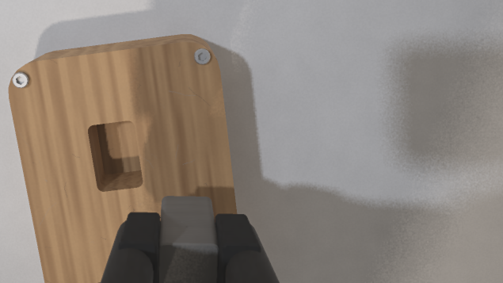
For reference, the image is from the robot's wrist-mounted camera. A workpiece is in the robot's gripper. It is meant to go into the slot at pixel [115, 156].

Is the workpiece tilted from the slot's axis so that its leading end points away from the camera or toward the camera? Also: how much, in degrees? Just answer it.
0.0 deg

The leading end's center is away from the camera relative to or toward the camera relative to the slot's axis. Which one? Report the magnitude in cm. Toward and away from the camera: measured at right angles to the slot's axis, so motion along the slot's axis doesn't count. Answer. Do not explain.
Away, 1.38 cm

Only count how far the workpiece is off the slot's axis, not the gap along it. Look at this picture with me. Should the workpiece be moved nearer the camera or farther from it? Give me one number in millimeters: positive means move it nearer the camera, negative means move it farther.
+13.8 mm

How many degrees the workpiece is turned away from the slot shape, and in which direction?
8.5° clockwise

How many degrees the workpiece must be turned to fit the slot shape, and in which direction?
8.5° counterclockwise

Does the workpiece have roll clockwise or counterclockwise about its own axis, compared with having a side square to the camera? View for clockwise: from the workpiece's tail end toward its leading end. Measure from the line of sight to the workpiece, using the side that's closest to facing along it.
Clockwise

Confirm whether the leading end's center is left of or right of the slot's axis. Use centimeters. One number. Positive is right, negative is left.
2.61

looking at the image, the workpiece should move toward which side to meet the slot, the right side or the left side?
the left side

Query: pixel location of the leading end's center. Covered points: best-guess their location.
(185, 231)

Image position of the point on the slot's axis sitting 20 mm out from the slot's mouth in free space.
(107, 179)

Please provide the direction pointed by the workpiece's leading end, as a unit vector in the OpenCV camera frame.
[0.00, -0.17, 0.99]

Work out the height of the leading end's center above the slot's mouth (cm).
1.93 cm

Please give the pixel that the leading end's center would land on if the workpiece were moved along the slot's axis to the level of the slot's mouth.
(185, 203)
